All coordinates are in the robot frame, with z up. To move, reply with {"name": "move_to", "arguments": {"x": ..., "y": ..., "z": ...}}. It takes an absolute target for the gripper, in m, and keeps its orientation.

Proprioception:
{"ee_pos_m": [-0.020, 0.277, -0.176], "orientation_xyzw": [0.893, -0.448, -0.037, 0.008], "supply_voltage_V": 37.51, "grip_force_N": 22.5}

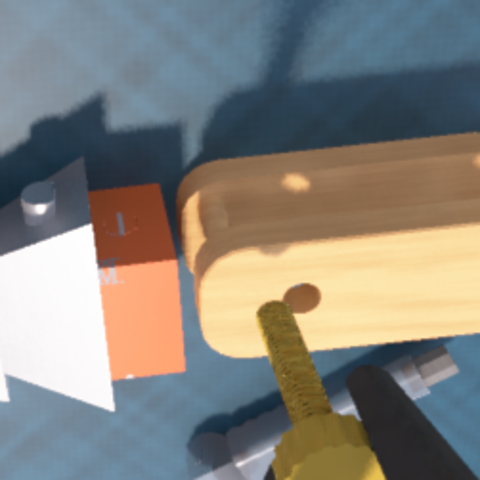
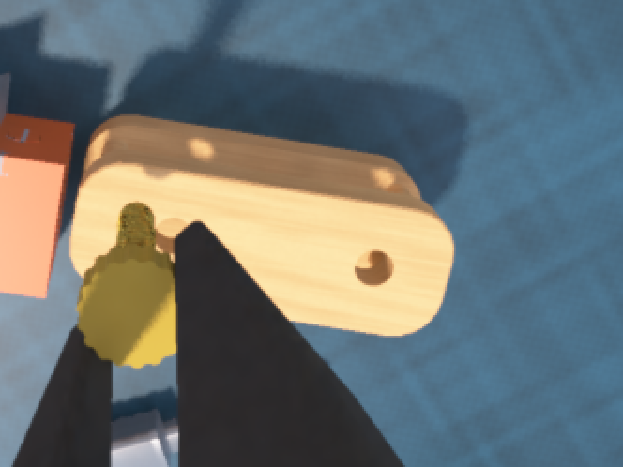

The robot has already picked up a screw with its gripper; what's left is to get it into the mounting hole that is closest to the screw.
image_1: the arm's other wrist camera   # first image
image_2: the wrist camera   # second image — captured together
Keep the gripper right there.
{"name": "move_to", "arguments": {"x": -0.020, "y": 0.277, "z": -0.176}}

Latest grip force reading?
22.5 N
